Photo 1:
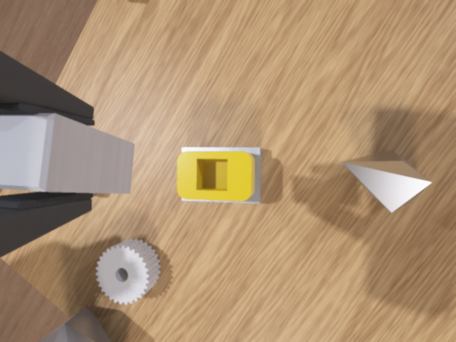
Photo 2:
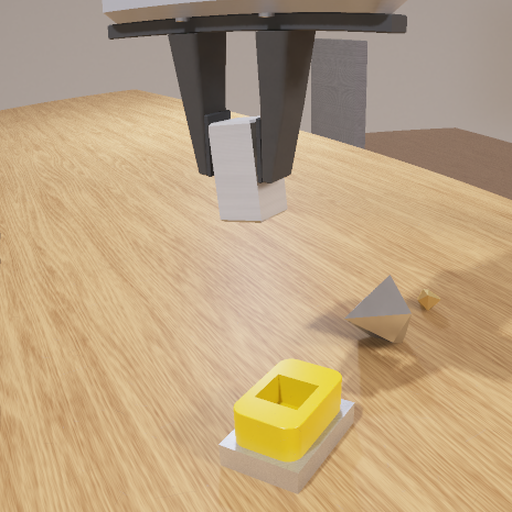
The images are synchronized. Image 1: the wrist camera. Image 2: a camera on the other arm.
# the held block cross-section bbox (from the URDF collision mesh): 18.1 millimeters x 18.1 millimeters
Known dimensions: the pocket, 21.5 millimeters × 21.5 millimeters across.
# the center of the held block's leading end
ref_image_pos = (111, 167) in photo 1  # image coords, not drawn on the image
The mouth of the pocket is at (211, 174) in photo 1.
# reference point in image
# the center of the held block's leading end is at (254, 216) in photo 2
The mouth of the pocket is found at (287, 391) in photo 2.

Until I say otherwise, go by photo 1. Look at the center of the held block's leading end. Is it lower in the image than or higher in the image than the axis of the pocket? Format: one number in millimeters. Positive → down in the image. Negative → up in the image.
-6
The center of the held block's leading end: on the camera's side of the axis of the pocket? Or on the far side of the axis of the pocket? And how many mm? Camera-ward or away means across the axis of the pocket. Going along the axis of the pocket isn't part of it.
14 mm to the far side
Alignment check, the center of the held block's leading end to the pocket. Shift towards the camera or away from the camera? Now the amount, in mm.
14 mm towards
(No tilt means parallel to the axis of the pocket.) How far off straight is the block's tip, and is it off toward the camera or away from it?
2°, away from the camera
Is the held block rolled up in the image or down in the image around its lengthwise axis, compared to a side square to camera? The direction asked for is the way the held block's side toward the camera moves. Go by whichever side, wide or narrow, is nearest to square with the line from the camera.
up
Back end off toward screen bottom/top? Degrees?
Toward screen top, 7°
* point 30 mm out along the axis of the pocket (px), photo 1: (197, 176)
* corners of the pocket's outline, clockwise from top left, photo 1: (196, 158), (227, 158), (227, 191), (196, 190)
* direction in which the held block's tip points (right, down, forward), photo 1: [0.18, 0.10, 0.98]
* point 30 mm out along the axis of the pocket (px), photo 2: (286, 332)
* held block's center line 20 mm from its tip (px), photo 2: (248, 164)
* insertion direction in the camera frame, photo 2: [0.01, 0.86, 0.51]
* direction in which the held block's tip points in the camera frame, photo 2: [0.10, 0.89, 0.44]
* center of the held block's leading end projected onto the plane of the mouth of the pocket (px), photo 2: (260, 404)
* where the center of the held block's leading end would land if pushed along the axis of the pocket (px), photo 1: (190, 166)
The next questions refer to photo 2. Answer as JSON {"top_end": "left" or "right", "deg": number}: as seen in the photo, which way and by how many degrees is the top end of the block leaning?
{"top_end": "left", "deg": 5}
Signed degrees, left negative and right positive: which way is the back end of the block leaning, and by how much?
-5°
